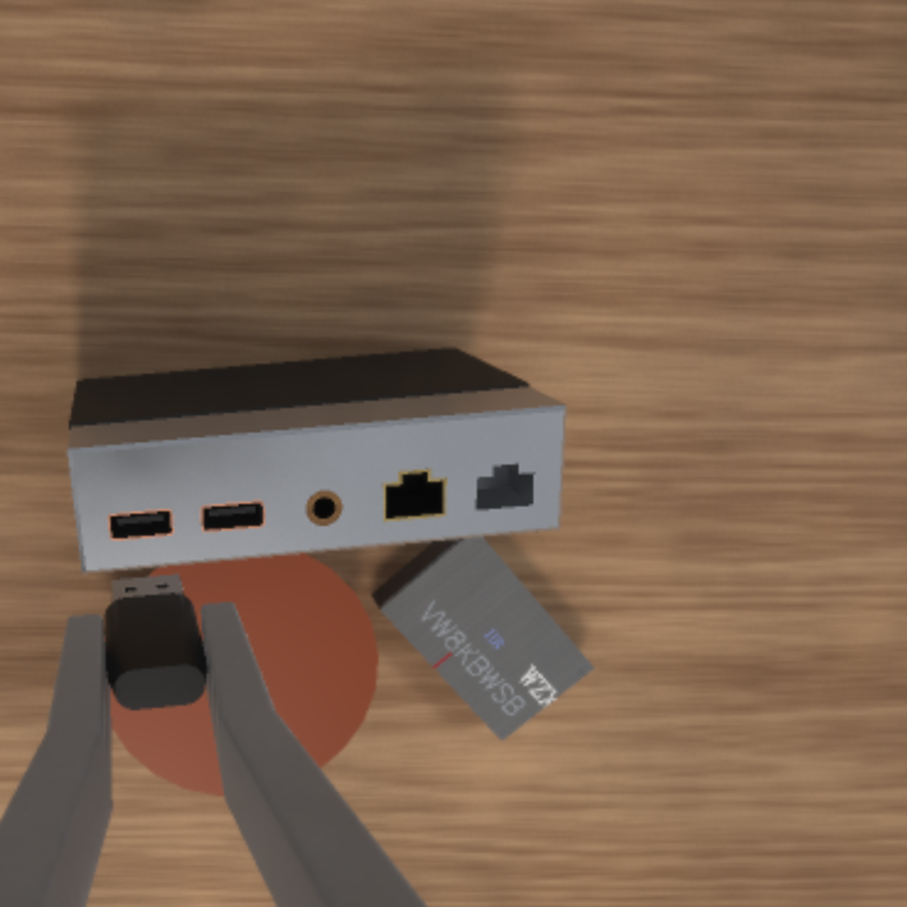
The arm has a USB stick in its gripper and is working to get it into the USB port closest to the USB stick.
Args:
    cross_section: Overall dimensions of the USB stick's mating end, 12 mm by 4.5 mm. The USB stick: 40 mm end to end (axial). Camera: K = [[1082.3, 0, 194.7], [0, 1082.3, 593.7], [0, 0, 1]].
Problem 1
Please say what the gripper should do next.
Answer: It's lined up and straight, so guide it straight in.
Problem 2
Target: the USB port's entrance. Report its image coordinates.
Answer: (140, 524)
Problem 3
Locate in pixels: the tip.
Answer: (146, 588)
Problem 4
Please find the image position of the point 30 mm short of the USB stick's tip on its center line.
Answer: (155, 658)
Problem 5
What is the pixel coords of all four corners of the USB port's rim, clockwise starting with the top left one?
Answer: (109, 516), (170, 510), (172, 533), (111, 539)
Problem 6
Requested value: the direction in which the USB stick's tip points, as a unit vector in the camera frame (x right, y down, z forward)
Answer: [-0.09, -0.35, 0.93]
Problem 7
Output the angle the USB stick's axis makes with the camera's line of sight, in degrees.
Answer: 21°
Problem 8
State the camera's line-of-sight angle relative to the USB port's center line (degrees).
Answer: 17°
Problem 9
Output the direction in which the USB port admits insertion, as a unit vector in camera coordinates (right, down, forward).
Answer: [-0.07, -0.35, 0.93]
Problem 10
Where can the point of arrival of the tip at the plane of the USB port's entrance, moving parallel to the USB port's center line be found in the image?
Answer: (141, 525)
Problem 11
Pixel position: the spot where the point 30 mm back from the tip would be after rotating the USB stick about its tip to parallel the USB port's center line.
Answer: (151, 659)
